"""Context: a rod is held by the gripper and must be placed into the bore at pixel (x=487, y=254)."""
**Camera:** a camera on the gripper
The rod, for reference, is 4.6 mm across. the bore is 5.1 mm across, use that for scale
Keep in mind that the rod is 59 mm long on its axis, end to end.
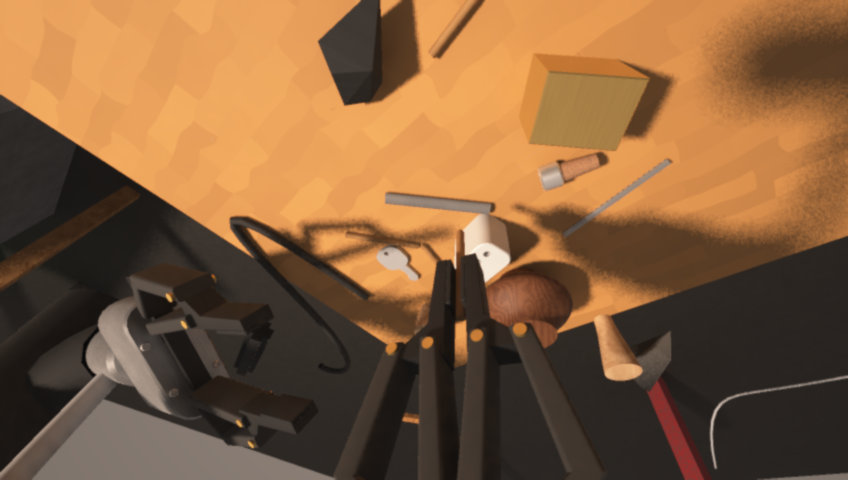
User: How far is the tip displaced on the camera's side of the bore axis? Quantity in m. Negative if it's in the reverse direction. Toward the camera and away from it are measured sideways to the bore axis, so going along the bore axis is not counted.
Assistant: 0.030
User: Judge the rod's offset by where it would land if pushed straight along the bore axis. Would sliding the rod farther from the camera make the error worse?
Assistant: No
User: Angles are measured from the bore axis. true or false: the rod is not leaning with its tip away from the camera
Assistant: true
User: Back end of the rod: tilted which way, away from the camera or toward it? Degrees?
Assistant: Away from the camera, 2°
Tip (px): (460, 230)
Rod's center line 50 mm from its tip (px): (460, 302)
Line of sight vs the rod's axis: 39°
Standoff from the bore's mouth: 0.012 m
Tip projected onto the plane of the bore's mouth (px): (460, 217)
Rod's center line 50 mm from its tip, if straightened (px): (458, 300)
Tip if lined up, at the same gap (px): (488, 267)
